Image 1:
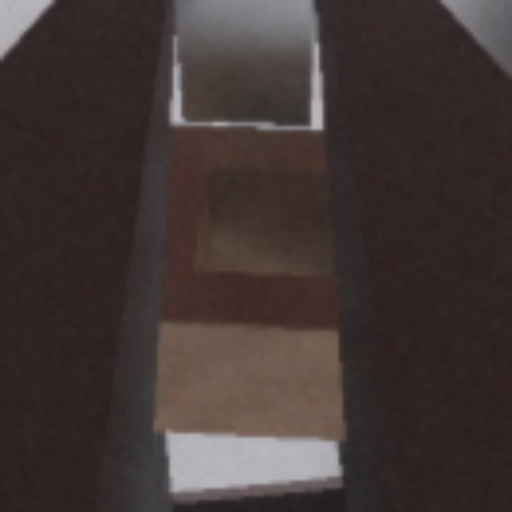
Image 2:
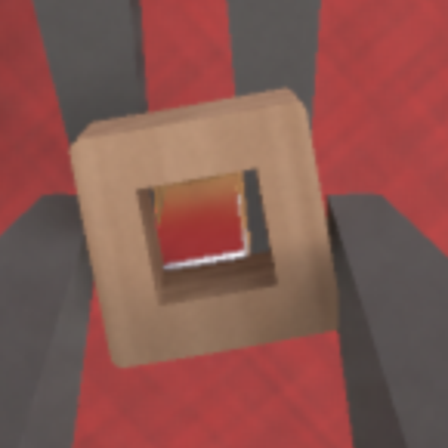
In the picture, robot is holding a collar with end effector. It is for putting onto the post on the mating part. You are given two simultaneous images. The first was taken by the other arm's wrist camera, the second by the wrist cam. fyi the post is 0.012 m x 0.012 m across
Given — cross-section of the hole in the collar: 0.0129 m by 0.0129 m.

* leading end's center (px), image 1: (270, 220)
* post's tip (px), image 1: (251, 93)
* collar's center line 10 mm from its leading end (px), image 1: (271, 287)
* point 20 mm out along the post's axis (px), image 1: (255, 228)
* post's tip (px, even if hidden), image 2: (205, 309)
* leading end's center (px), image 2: (207, 208)
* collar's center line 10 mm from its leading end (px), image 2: (207, 224)
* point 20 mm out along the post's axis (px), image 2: (205, 355)
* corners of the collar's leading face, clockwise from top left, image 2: (84, 123), (293, 86), (328, 289), (124, 325)
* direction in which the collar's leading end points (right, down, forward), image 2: [-0.02, 0.01, 1.00]
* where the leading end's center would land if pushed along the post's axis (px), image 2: (207, 203)
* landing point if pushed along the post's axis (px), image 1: (269, 193)
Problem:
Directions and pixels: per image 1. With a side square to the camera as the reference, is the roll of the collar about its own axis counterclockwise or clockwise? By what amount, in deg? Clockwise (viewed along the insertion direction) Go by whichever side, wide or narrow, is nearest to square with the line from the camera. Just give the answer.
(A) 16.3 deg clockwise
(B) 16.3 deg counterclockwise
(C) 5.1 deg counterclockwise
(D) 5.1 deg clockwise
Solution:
C
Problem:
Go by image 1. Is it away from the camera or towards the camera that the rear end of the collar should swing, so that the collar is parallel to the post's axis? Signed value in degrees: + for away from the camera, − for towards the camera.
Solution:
0.0
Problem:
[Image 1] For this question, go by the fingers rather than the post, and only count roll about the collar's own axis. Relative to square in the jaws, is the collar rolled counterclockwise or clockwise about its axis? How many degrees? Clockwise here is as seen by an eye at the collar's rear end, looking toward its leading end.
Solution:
10.2 deg counterclockwise
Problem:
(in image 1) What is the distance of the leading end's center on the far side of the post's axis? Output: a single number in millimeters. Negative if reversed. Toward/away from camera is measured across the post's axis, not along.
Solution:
-13.3
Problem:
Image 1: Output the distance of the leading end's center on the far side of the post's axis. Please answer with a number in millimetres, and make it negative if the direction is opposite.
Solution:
-13.3
